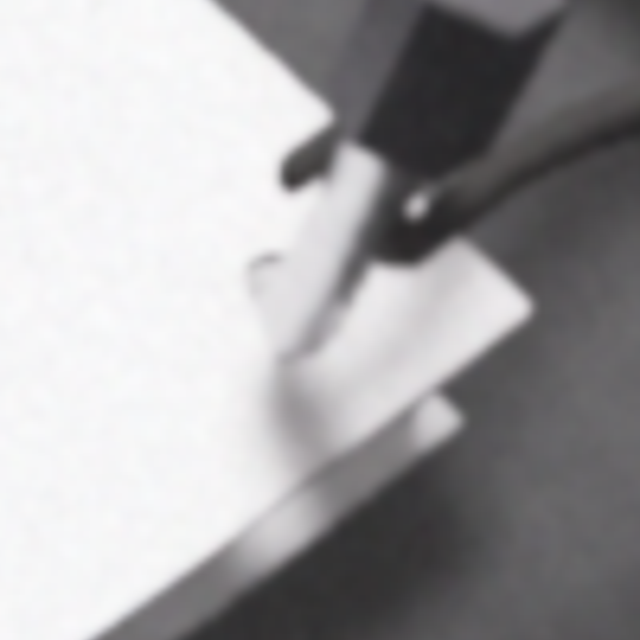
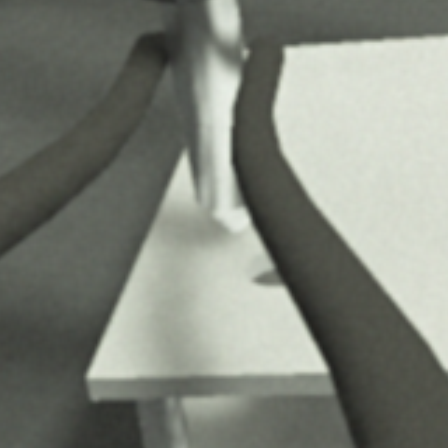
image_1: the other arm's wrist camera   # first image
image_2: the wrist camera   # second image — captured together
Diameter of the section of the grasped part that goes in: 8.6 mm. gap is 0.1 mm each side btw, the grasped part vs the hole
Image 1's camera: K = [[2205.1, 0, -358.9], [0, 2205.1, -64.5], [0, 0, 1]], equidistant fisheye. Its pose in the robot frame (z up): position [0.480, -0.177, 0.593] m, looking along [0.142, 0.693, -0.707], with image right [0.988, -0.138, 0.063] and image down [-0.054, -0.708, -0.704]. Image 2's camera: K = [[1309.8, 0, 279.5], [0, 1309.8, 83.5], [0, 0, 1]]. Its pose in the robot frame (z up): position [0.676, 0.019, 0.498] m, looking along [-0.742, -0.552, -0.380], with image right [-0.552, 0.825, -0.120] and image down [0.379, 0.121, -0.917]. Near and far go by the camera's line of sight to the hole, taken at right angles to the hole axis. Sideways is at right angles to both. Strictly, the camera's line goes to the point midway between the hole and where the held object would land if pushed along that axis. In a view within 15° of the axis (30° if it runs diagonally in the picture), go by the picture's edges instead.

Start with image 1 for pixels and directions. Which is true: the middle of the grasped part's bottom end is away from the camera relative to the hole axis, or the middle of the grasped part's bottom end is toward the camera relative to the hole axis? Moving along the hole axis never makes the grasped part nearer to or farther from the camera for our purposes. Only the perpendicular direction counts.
toward

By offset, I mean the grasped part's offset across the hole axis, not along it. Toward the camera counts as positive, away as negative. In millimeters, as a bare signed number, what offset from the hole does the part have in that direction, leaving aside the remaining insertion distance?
9

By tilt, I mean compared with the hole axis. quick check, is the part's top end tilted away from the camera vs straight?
yes

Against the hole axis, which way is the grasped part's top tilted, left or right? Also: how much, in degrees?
right, 2°

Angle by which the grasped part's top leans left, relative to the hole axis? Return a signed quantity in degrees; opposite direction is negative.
-2
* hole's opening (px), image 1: (282, 284)
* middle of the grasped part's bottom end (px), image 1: (278, 354)
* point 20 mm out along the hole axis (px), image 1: (340, 159)
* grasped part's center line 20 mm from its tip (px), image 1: (352, 220)
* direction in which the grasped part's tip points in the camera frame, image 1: [-0.14, 0.74, 0.66]
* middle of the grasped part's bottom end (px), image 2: (235, 225)
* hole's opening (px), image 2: (281, 266)
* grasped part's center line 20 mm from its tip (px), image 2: (210, 81)
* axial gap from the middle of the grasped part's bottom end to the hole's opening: 1 mm
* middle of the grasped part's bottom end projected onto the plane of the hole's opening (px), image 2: (237, 236)
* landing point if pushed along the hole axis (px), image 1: (274, 362)
